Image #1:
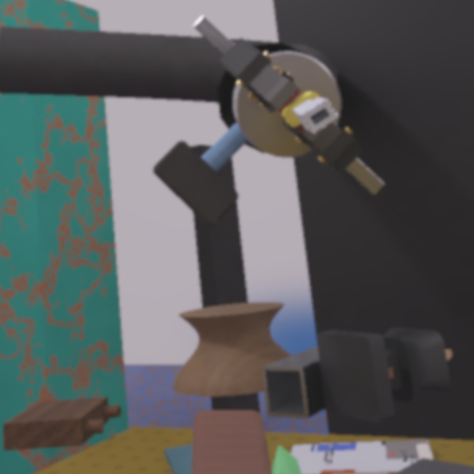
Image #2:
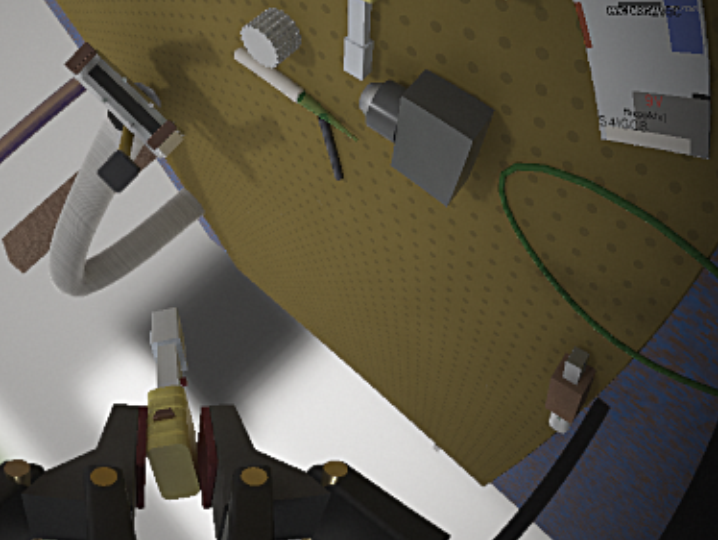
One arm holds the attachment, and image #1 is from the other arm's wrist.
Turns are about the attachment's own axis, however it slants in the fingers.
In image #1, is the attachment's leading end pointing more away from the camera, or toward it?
Toward
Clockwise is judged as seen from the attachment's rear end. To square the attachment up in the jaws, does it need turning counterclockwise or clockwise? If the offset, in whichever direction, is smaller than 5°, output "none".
Clockwise
